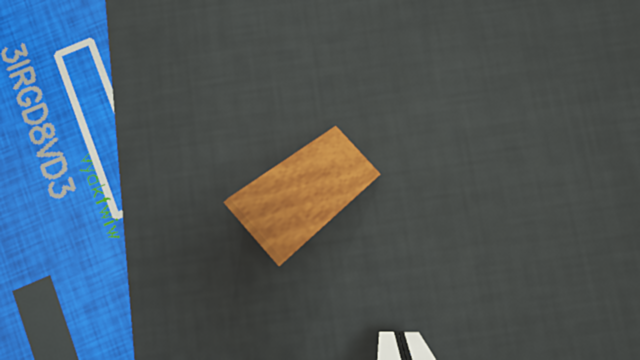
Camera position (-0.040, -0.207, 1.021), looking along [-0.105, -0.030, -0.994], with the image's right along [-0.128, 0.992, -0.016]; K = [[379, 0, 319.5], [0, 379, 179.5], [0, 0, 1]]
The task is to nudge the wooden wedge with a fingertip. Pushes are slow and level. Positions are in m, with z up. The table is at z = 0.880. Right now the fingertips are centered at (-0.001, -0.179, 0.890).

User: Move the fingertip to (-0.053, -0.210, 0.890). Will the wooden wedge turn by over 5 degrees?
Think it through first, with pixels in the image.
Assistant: The push goes from (397, 350) to (321, 183).
In the image, it goes mostly up.
The center of mass is at (298, 200).
The push's line passes right of the center of mass.
Pushing up, right of the center of mass, turns it counterclockwise.
Answer: Yes
